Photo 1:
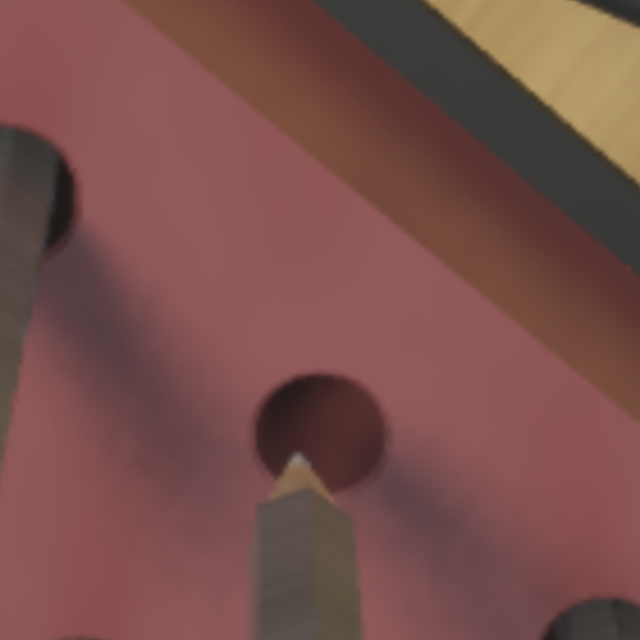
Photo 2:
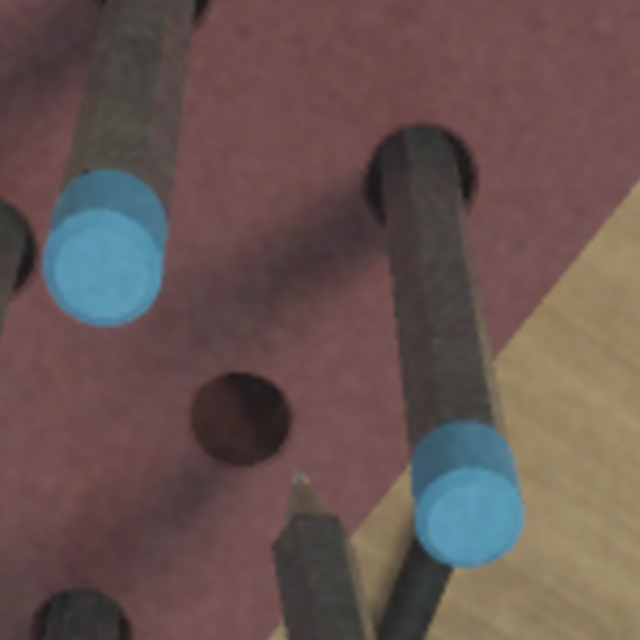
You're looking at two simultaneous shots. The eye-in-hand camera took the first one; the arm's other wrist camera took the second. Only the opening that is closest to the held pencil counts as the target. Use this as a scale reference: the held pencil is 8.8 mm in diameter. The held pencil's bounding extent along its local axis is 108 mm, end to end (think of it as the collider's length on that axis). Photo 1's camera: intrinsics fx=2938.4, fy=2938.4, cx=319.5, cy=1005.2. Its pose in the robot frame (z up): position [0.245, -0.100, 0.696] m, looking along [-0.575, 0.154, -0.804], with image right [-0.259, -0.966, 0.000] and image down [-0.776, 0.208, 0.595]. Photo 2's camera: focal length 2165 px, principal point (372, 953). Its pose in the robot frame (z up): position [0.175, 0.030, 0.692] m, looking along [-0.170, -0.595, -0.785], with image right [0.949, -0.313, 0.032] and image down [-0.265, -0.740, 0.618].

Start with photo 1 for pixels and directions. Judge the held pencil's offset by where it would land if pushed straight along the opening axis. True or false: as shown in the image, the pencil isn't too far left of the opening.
False
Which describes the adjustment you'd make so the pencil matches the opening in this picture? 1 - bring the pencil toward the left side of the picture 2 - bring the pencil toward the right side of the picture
2
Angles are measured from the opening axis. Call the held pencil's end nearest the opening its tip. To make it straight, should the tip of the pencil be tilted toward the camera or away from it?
The tip should be tilted 5° toward the camera.
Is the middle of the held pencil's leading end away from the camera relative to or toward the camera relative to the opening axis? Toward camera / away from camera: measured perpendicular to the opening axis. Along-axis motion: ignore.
toward
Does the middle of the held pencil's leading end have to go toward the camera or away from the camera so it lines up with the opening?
away
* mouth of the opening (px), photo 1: (320, 438)
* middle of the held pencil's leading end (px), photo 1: (297, 459)
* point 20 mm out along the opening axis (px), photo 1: (320, 543)
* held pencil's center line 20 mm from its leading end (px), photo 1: (301, 554)
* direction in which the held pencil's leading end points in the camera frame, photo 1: [-0.02, -0.52, 0.85]
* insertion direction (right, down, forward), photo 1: [0.00, -0.59, 0.80]
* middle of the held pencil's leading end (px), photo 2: (298, 473)
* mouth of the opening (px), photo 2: (240, 422)
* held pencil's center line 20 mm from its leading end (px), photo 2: (316, 562)
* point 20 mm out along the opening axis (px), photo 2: (237, 500)
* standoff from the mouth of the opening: 18.4 mm
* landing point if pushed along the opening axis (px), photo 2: (297, 403)
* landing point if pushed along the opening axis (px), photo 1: (299, 366)
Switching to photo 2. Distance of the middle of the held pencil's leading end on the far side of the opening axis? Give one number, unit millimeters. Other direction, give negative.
-2.6
